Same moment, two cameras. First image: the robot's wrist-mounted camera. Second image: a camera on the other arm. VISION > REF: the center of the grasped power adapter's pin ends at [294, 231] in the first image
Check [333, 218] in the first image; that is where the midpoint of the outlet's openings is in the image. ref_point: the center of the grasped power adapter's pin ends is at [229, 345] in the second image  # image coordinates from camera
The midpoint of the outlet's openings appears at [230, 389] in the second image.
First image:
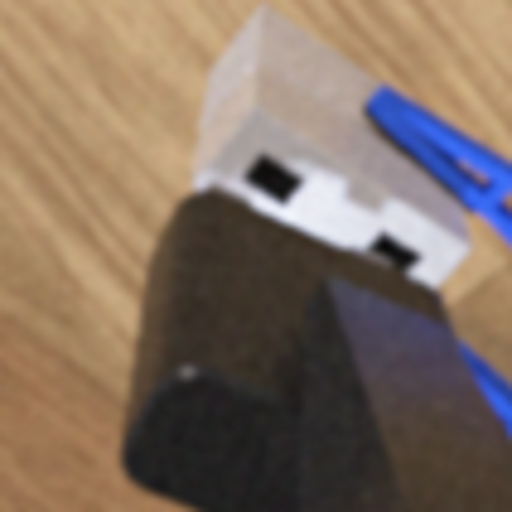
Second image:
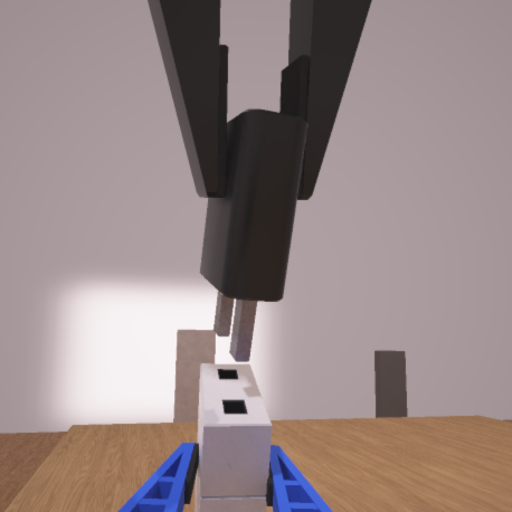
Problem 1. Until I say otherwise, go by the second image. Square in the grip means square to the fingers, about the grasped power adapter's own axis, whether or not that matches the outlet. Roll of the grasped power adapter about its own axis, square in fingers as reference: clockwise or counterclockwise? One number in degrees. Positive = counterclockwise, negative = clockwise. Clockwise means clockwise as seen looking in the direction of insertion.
0
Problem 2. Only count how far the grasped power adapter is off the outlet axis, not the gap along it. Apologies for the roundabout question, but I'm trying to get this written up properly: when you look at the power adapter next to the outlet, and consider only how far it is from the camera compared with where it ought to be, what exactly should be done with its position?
Move it closer to the camera
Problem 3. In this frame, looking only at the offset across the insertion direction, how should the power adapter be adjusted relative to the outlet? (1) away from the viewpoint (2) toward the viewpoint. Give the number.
2
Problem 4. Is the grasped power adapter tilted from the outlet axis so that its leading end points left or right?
left
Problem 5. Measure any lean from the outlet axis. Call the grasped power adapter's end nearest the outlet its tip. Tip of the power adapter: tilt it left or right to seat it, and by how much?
Right by 4°
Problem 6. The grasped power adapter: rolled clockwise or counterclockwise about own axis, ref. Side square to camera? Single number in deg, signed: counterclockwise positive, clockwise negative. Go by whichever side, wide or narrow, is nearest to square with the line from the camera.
16
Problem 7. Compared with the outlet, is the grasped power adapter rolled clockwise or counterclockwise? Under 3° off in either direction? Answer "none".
counterclockwise
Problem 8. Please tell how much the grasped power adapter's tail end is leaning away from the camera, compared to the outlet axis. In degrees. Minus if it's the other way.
1
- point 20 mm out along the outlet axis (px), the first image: [336, 287]
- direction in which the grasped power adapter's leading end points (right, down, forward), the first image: [-0.05, -0.25, 0.97]
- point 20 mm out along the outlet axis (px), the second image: [234, 320]
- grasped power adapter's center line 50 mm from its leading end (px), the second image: [251, 171]
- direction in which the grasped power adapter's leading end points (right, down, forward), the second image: [-0.13, 0.98, 0.15]
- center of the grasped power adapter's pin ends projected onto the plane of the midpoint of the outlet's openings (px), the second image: [227, 379]
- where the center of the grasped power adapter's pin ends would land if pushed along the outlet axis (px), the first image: [294, 197]
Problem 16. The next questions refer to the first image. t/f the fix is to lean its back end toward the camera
false
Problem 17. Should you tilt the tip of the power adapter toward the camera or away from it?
toward
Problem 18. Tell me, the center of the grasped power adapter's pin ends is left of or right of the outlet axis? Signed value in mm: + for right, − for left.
-5.7
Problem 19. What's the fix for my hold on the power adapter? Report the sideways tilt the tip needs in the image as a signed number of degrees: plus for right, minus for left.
2°
